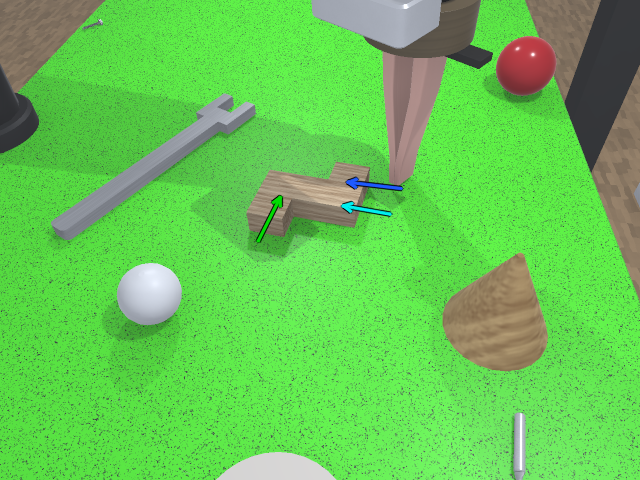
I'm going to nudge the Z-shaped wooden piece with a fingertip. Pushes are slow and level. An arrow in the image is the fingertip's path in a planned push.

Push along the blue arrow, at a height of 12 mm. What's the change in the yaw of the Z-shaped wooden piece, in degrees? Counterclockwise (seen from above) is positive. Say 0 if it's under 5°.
10
